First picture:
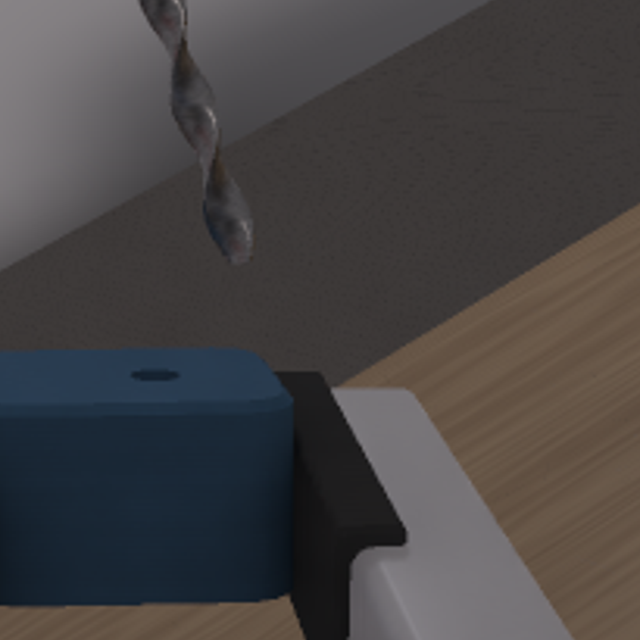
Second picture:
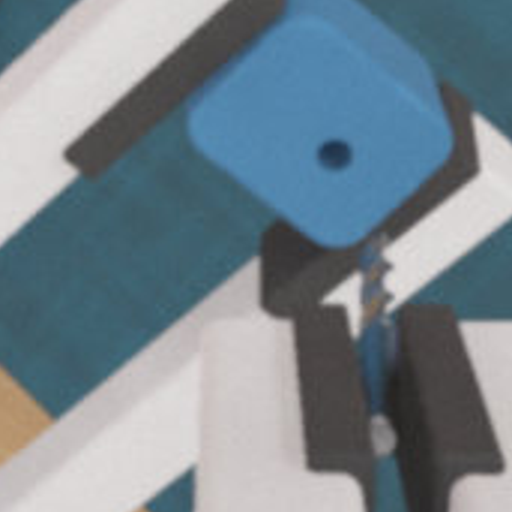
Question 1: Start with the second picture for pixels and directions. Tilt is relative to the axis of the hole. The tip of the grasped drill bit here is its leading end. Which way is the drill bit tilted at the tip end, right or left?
Right
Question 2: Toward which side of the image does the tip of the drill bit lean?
Right
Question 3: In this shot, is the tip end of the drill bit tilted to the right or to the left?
It's tilted to the right.
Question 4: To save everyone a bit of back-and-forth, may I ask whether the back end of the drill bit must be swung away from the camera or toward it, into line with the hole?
Away
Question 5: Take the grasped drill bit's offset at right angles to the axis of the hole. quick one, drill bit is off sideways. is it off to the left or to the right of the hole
to the right
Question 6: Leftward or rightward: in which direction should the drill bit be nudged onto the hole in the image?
Leftward
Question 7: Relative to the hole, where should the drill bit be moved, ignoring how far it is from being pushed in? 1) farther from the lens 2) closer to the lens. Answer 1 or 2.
2
